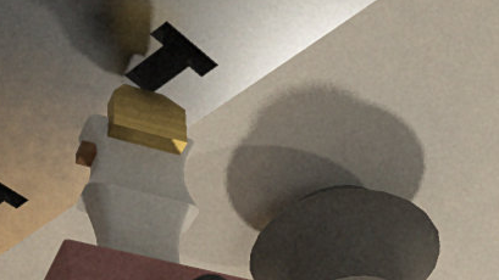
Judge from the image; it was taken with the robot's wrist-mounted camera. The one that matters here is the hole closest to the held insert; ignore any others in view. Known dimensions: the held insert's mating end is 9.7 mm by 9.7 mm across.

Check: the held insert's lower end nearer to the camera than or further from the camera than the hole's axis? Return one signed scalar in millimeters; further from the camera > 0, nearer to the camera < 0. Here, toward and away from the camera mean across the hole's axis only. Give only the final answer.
+3.5
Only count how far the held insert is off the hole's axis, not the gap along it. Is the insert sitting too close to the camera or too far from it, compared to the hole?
Too far
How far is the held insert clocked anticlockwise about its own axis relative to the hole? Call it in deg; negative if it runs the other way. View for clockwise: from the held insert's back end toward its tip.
+25.2
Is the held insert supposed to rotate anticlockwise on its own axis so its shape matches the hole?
No
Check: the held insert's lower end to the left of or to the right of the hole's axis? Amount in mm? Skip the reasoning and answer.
Left, 3.8 mm
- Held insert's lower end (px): (136, 103)
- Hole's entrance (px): (164, 64)
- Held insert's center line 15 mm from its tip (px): (137, 188)
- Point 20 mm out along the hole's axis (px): (168, 177)
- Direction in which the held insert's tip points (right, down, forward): [0.00, -0.81, 0.59]
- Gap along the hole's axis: 3.5 mm
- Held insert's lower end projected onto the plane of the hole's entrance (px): (136, 85)
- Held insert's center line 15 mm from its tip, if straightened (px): (137, 188)
